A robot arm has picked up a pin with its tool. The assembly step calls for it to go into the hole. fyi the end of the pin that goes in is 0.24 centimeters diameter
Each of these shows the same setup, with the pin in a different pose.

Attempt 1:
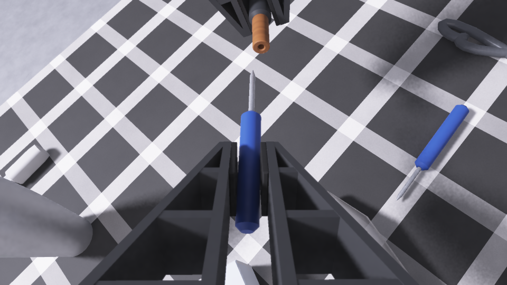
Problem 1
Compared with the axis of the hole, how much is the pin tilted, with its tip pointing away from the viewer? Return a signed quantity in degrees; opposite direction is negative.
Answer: 0

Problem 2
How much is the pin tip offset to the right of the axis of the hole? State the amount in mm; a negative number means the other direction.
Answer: -3.9

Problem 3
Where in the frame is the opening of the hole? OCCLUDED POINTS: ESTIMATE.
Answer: (261, 47)

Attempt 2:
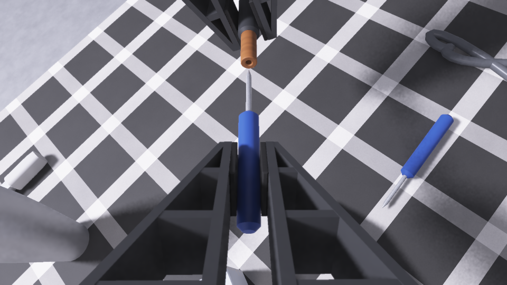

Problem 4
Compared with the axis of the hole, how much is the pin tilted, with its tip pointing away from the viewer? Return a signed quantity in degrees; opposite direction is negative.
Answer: 0

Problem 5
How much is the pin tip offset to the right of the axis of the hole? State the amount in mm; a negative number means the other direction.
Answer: 0.0

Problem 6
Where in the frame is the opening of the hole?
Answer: (248, 63)

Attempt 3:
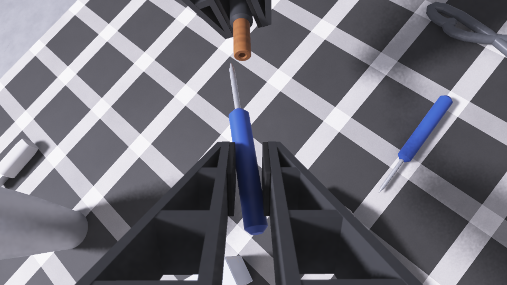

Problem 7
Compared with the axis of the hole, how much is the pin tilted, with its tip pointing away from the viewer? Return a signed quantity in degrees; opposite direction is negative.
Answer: 0

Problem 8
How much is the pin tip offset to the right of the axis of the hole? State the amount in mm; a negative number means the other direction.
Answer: -5.1

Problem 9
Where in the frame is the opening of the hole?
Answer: (242, 55)

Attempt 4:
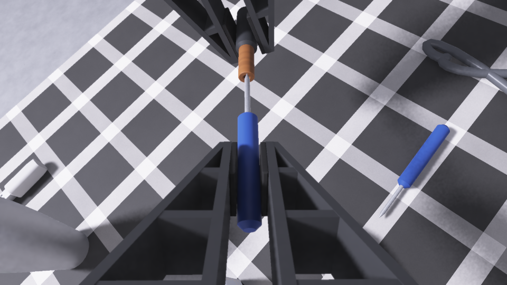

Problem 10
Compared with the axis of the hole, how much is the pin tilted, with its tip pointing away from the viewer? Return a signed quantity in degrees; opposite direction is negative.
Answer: 3

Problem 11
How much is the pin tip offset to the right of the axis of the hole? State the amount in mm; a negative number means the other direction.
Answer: 0.3

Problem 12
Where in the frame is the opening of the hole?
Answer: (246, 77)

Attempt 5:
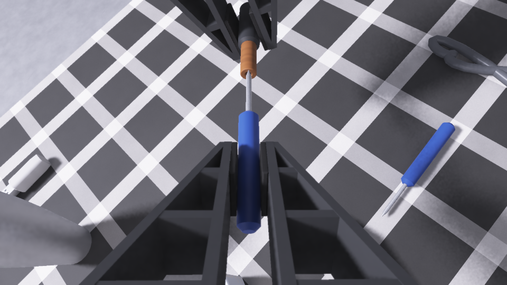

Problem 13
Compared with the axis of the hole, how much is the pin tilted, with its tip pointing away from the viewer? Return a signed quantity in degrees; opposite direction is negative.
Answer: 1

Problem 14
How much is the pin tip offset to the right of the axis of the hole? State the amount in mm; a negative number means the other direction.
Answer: 0.2

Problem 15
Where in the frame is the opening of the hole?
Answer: (248, 74)
